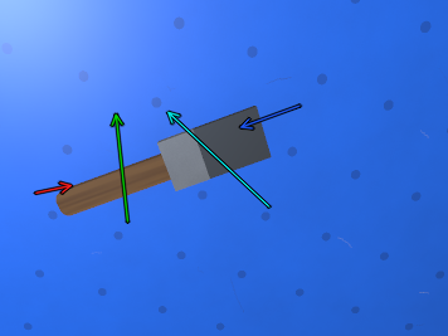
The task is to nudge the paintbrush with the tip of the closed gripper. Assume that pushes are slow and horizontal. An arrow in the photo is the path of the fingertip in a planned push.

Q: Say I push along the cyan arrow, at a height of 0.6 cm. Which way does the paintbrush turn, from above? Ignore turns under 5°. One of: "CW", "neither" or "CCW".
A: CCW
